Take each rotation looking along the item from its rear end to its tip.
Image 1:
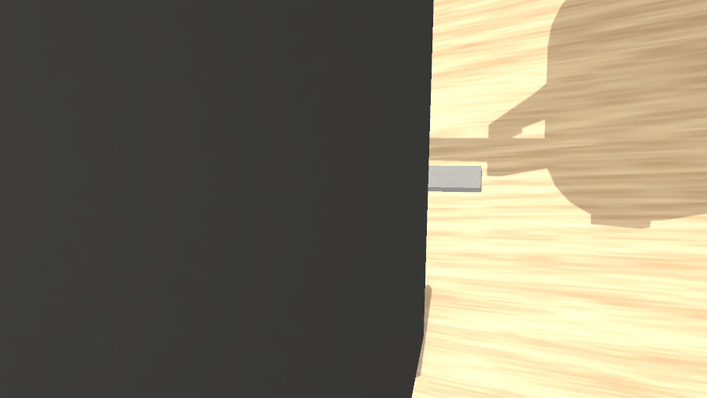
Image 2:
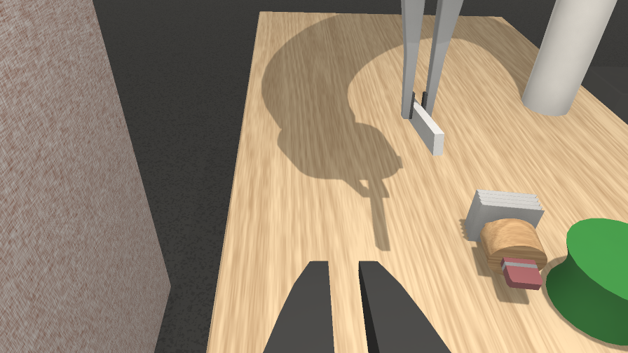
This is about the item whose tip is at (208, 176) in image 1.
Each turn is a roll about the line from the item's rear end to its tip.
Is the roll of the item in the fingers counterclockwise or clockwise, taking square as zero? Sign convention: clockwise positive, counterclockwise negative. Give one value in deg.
5

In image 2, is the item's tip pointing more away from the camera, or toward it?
toward
